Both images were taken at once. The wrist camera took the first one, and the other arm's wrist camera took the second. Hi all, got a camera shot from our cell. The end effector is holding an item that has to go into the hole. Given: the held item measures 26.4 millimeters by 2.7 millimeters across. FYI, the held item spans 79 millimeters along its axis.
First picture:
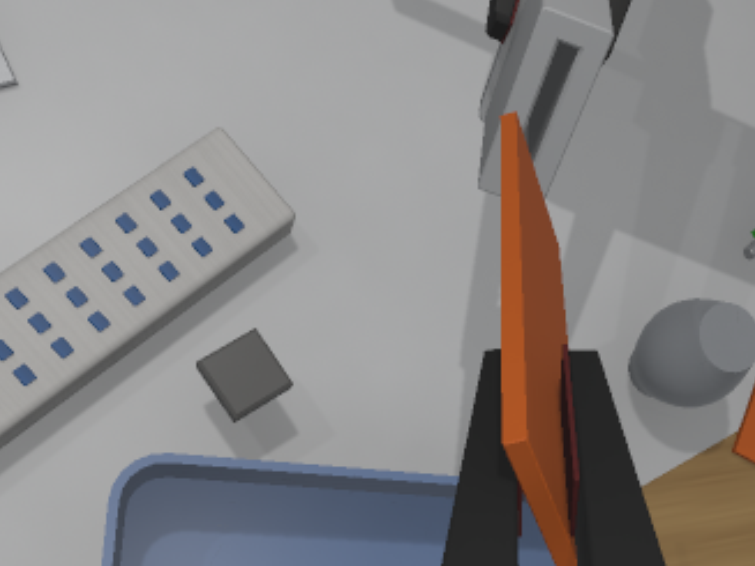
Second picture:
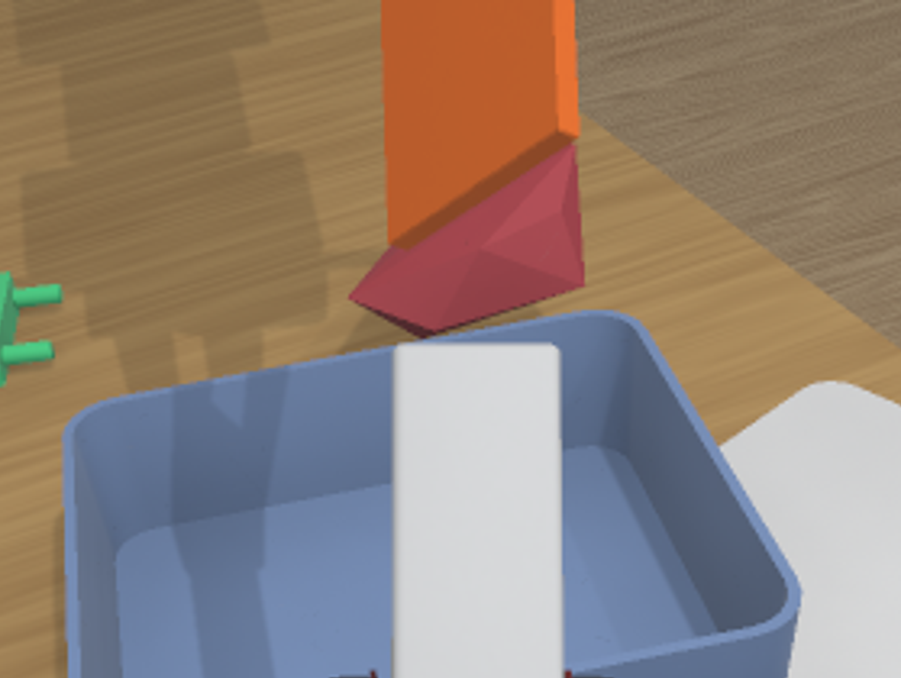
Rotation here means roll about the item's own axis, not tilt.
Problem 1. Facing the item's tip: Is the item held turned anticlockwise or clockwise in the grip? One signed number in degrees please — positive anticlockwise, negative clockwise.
-18

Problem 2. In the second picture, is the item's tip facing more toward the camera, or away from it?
Toward
